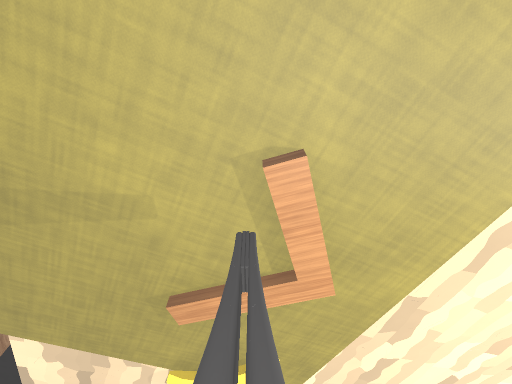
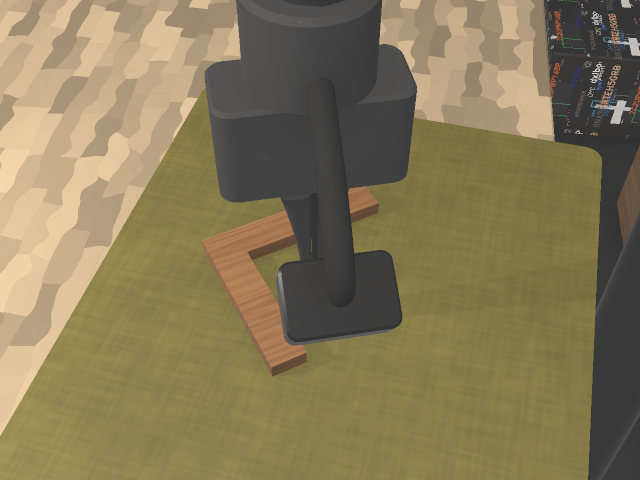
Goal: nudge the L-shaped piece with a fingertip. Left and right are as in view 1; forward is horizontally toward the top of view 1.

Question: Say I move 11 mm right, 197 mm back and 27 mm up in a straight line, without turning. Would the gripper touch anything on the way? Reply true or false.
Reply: false
